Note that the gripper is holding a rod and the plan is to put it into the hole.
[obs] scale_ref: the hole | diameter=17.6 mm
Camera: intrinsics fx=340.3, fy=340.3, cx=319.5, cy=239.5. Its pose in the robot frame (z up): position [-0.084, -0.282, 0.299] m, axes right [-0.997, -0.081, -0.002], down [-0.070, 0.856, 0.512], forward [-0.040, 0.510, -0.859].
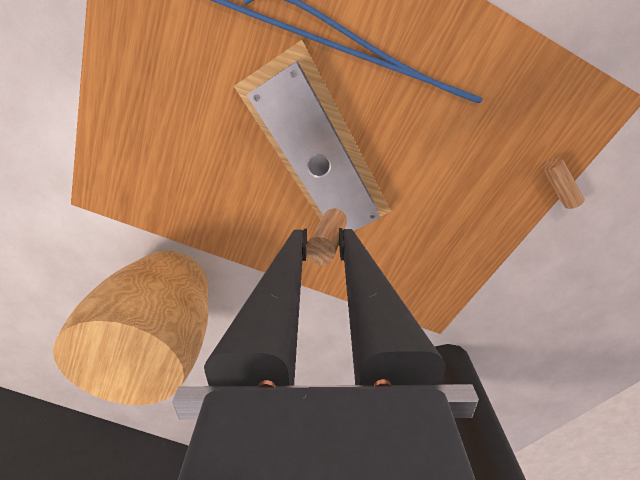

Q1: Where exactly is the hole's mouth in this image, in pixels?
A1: (318, 166)
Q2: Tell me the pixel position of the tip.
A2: (334, 220)
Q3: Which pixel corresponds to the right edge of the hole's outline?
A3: (329, 165)
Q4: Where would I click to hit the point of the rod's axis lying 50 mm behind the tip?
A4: (320, 251)
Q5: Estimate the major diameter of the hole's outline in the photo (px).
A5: 21 px
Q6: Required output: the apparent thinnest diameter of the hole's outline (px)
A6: 20 px
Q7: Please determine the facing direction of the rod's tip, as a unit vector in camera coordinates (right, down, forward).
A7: [0.20, -0.39, 0.90]
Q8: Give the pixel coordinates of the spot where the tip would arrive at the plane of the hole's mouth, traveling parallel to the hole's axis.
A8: (331, 182)
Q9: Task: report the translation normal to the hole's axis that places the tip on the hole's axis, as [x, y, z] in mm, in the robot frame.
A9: [12.2, -13.7, 0.0]
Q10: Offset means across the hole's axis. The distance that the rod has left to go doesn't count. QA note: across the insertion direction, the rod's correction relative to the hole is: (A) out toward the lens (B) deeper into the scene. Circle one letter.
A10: A
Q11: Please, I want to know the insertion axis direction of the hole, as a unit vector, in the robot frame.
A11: [0.00, 0.00, -1.00]
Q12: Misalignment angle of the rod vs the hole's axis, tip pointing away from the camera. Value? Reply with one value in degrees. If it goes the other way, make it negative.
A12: 8
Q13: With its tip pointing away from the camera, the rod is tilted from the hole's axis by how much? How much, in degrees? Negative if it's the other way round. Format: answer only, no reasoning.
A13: 8
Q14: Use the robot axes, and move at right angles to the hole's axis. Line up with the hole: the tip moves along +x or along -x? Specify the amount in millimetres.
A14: +x, 12.2 mm
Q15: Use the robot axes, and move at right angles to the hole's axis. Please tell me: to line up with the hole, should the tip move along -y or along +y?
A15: -y
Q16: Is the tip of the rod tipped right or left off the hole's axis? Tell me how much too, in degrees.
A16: right, 11 degrees
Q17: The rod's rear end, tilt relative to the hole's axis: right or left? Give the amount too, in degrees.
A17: left, 11 degrees
